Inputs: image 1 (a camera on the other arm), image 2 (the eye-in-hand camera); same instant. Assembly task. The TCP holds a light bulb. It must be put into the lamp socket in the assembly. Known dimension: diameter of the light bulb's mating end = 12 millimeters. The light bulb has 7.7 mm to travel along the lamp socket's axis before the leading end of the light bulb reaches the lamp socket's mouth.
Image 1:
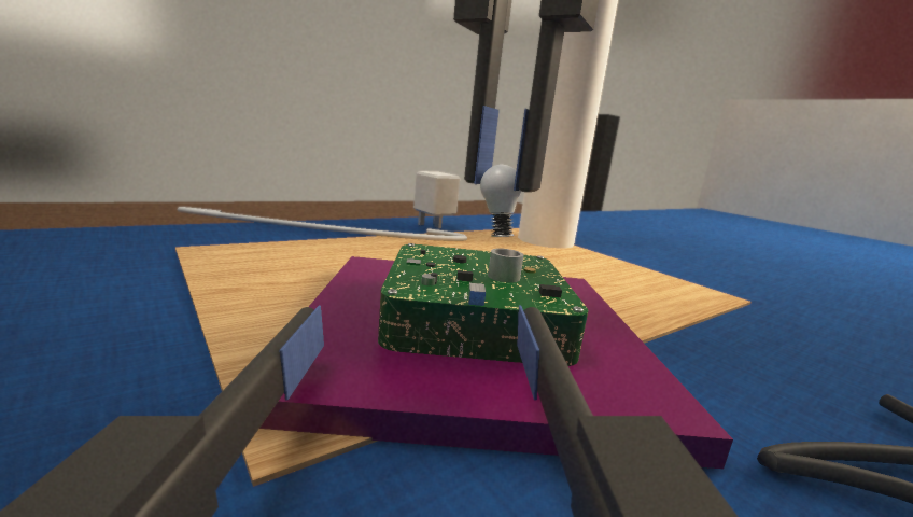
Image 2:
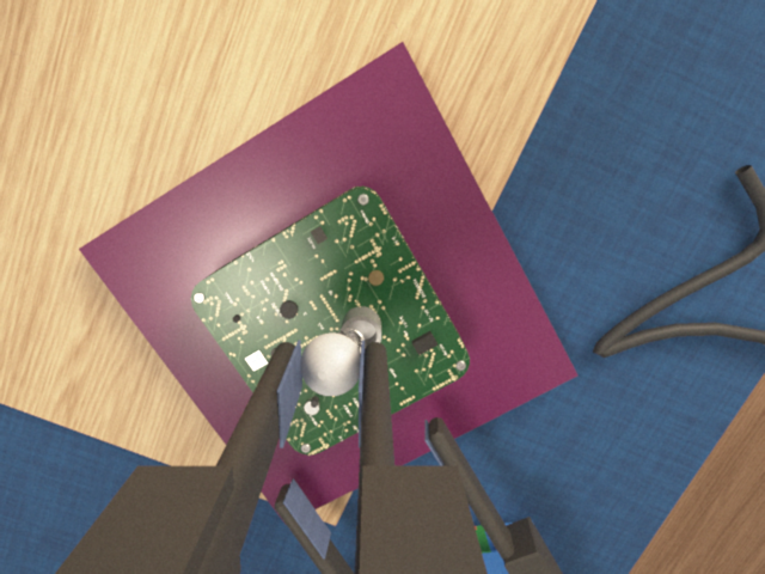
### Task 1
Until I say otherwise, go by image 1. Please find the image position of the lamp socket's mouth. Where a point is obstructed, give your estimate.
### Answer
(507, 252)

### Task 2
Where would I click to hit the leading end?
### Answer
(502, 236)

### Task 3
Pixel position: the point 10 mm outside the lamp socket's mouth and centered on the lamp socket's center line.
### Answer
(510, 233)

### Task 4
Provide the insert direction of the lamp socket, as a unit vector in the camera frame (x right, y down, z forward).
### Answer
[-0.10, 0.96, 0.27]

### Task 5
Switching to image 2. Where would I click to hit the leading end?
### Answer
(350, 342)

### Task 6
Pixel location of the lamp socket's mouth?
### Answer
(360, 335)

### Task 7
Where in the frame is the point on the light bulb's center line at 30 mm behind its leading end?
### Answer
(327, 369)

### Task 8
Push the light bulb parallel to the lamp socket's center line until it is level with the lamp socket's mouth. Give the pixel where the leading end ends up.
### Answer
(351, 335)

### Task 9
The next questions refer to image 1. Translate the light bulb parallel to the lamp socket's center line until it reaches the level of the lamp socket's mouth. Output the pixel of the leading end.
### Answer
(500, 251)

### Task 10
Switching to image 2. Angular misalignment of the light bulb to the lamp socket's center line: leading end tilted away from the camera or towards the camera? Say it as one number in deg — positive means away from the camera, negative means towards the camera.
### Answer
3

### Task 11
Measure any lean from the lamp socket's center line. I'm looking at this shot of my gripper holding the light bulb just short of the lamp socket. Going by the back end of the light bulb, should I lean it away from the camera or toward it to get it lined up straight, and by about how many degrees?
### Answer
Away from the camera, 3°

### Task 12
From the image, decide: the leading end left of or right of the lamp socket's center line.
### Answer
left

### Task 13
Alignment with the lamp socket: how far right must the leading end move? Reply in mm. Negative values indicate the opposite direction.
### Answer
4
